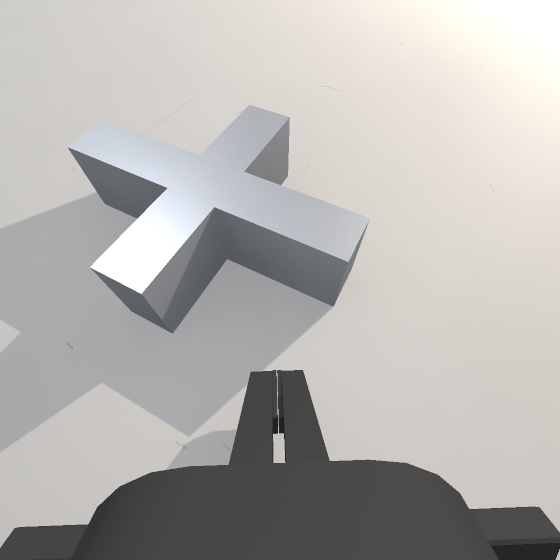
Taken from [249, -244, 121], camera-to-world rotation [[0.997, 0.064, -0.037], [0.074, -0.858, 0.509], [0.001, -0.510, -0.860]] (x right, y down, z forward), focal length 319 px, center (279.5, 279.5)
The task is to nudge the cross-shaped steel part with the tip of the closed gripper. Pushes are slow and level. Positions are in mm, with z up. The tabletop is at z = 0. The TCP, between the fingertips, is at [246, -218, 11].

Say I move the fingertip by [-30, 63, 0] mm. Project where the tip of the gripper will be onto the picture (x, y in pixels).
[220, 227]

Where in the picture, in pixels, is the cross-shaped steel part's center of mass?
[214, 209]

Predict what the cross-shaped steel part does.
It slides along with almost no turn.
